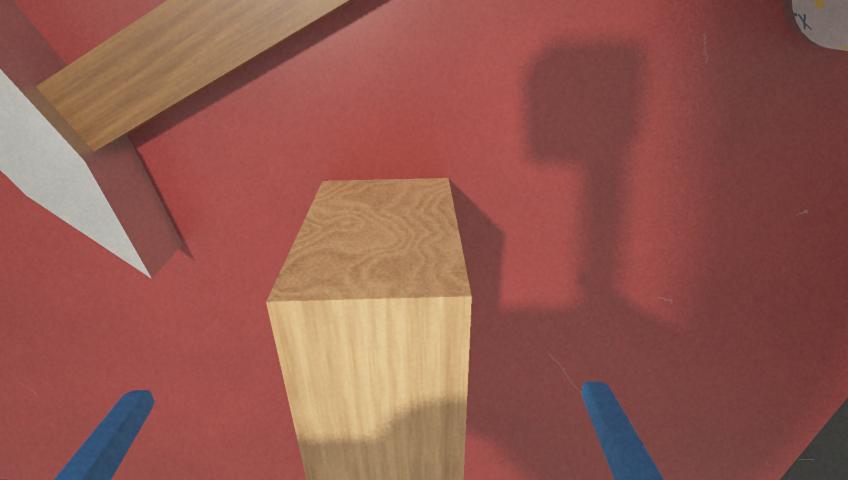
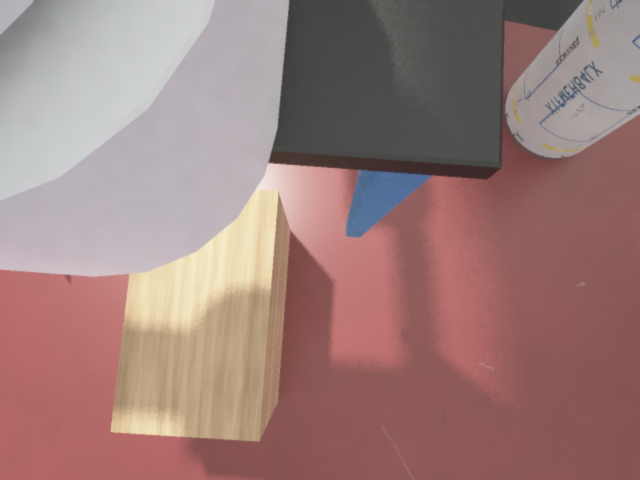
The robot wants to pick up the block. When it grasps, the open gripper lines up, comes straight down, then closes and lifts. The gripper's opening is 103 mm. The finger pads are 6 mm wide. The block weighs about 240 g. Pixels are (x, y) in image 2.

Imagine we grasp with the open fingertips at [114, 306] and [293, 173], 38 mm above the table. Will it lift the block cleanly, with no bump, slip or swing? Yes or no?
No
